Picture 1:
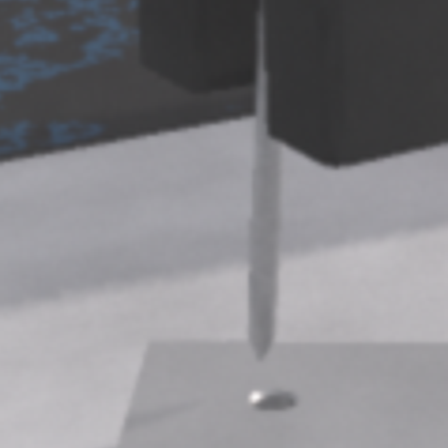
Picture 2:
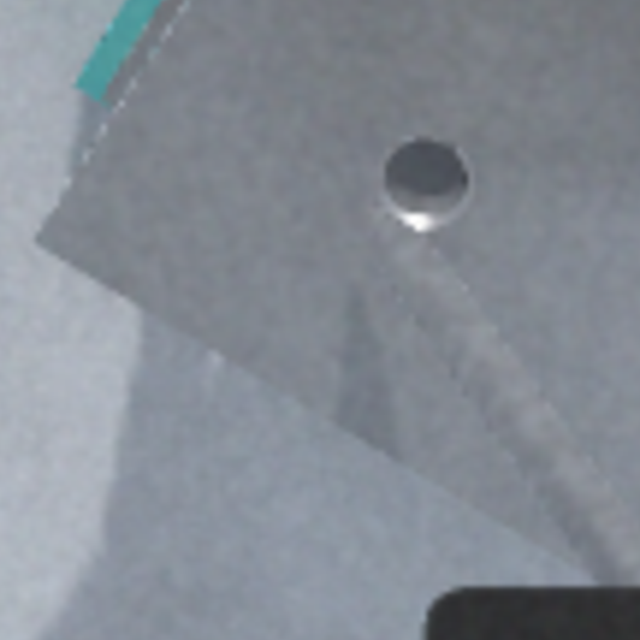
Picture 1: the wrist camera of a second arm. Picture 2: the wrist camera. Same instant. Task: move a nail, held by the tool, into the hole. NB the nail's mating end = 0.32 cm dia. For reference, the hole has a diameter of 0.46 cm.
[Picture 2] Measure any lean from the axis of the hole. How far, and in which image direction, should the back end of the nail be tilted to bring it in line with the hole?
27° to the left
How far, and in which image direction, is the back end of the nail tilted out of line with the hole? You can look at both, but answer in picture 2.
27° to the right
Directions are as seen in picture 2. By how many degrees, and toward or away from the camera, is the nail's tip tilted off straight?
6 degrees, toward the camera.
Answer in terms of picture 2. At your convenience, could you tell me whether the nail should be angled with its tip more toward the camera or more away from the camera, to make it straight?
Away
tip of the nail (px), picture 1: [260, 360]
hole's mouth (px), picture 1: [273, 400]
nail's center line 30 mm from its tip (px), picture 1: [268, 178]
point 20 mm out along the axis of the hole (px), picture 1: [267, 230]
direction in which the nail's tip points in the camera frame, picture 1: [-0.08, 0.61, 0.79]
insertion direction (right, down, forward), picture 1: [0.00, 0.91, 0.42]
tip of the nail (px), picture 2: [371, 208]
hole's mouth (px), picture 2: [425, 182]
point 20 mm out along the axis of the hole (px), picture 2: [399, 339]
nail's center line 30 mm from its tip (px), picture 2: [608, 542]
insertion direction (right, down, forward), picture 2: [0.00, -0.48, 0.88]
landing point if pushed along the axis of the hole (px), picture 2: [376, 181]
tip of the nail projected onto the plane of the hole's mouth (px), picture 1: [261, 392]
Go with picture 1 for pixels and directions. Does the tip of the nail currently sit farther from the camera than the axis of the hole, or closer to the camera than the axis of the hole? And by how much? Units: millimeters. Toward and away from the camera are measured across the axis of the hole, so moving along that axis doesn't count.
farther, 2.4 mm
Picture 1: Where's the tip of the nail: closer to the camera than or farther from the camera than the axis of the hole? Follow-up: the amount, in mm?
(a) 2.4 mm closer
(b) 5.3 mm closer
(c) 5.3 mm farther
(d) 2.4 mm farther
d
